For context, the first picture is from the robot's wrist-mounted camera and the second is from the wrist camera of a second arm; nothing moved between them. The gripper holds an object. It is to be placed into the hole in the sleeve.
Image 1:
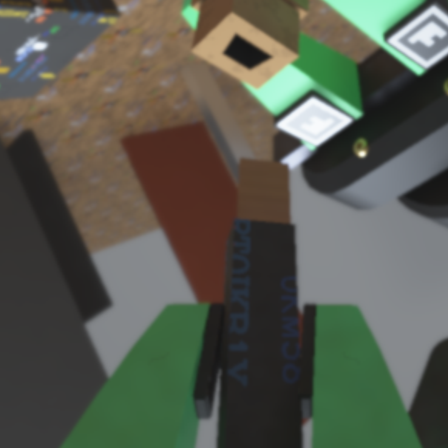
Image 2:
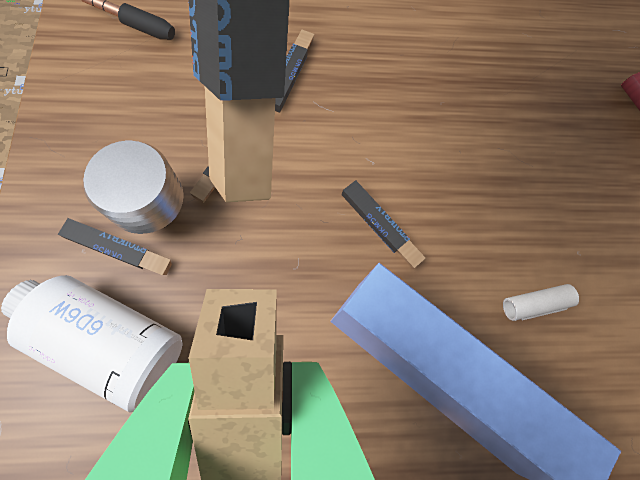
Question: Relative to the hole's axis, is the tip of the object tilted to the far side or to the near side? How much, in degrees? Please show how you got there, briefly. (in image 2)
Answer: Tip at (237, 188)
20 mm back along its center line: (236, 26)
If it were straight, that would be at (228, 25)
The difference has a component of 0.7 px to the near side
At about 1.18 px/mm, that's 0.7 / 1.18 = 0.6 mm
Its back end leans asin(0.6 / 20) = 2° that way, so its tip points to the far side
Answer: Far side, 2 deg
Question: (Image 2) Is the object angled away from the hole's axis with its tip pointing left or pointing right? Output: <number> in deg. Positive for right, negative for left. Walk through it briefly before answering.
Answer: Tip at (237, 188)
20 mm back along its center line: (236, 26)
If it were straight, that would be at (228, 25)
The difference has a component of 8.4 px right
At about 9.24 px/mm, that's 8.4 / 9.24 = 0.9 mm
Its back end leans asin(0.9 / 20) = 3° that way, so its tip points left
Answer: -3
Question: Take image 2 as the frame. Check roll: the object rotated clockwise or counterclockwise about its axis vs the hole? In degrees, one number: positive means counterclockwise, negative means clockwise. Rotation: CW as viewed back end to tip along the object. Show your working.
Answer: Across its tip, its midline runs from (217, 191) to (257, 185)
Matched to the hole, that would run from (216, 186) to (259, 189)
So it's rolled about 27° counterclockwise
Answer: 27
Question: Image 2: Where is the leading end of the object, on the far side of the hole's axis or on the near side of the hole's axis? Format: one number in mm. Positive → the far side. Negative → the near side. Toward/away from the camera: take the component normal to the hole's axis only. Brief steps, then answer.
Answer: Image 2: tip at (237, 188), hole at (237, 320)
Image 1: tip at (261, 169), hole at (245, 53)
Let g be the gap along the axis, d the offset away from image 2's camera, and s the offset to the right in image 2
s ≈ 1.5 mm
In image 2 it looks 17.8 mm out along the axis: 0.71 g + 0.7 d - 0.01 s = 17.8
In image 1 it looks 20.8 mm out along the axis: 0.68 g - 0.3 d - 0.67 s = 20.8
Solving: g = 29.9 mm, d = -4.9 mm
Answer: -4.9
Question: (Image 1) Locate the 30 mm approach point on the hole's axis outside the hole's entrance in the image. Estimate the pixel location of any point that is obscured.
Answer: (233, 166)
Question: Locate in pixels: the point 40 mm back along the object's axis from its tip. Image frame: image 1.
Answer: (259, 394)
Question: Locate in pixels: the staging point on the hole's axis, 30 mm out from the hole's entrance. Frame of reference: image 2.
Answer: (226, 172)
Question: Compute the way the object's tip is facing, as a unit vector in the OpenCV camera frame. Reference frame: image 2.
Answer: [-0.11, 0.82, 0.57]
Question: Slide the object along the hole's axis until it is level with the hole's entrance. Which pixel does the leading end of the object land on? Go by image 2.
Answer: (246, 338)
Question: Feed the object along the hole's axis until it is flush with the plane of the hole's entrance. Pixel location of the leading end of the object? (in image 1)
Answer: (268, 58)
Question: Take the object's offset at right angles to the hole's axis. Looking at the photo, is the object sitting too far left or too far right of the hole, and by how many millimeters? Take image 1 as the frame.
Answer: Too far right, 5.0 mm
